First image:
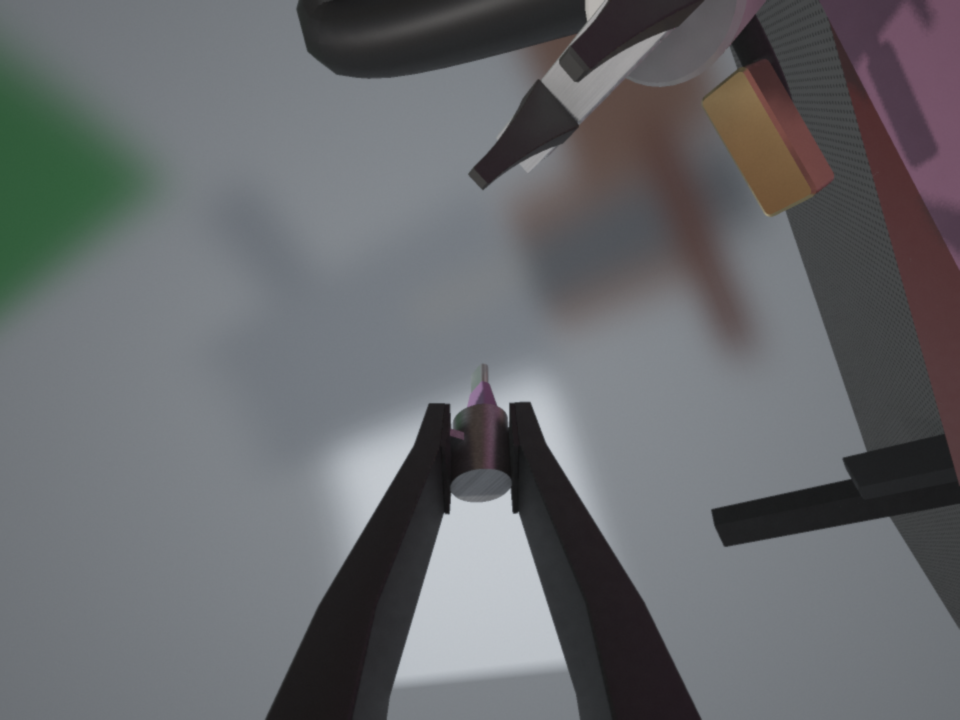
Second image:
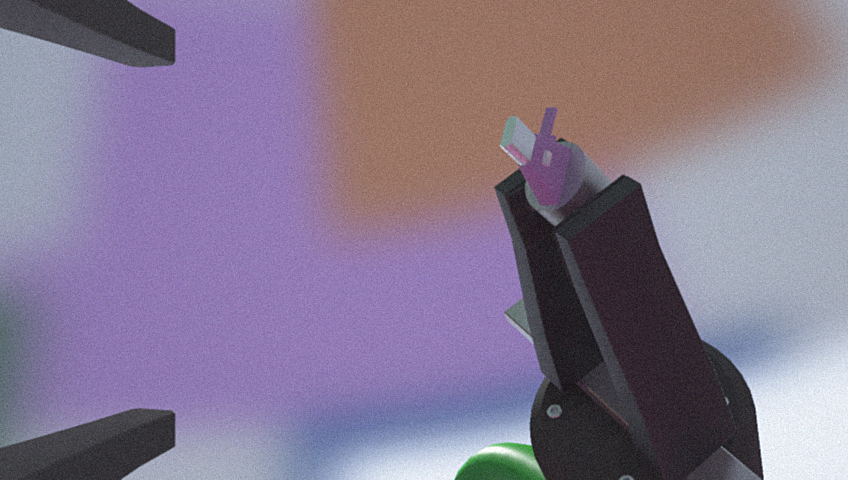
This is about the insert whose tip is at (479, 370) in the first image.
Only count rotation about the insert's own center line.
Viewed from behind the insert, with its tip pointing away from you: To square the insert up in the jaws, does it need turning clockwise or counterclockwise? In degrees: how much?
30.5° counterclockwise

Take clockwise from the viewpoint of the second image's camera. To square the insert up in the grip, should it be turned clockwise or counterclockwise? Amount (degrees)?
30.5° clockwise
